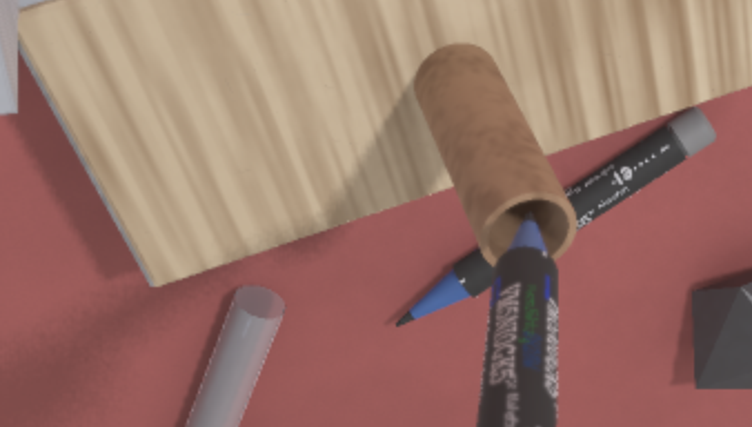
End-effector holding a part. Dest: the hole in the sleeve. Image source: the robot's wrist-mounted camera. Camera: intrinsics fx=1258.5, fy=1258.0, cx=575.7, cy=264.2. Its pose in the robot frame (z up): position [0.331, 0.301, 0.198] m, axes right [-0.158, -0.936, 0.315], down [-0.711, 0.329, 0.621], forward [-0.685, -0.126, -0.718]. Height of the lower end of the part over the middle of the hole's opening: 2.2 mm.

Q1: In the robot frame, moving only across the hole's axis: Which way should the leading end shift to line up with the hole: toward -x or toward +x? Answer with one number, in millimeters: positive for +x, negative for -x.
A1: -5.7
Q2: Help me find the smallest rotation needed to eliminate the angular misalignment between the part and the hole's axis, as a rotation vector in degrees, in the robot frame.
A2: [15, -15, 0]
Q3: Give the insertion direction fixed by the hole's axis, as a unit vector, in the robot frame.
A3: [0.00, 0.00, -1.00]
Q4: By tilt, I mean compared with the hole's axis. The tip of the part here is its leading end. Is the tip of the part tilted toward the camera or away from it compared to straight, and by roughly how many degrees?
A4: Away from the camera, 17.7°
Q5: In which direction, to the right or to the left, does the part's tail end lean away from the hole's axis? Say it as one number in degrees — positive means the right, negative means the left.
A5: -12.7
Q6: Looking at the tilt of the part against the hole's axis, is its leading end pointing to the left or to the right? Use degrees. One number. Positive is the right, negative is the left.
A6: 12.7
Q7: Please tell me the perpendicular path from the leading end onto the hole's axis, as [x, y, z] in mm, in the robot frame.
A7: [-5.7, 0.5, 0.0]
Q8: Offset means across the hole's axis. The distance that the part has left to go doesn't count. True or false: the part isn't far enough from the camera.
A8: True
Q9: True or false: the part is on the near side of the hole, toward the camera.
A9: True
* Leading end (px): (529, 214)
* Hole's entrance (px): (529, 233)
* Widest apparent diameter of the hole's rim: 85 px
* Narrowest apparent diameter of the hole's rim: 63 px
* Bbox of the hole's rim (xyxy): [488, 199, 569, 266]
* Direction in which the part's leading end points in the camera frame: [-0.01, -0.48, 0.88]
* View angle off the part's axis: 26.4°
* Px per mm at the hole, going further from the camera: 4.6
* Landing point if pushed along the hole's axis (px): (525, 206)
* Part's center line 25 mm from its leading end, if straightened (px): (579, 317)
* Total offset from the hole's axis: 5.7 mm
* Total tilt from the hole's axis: 21.7°
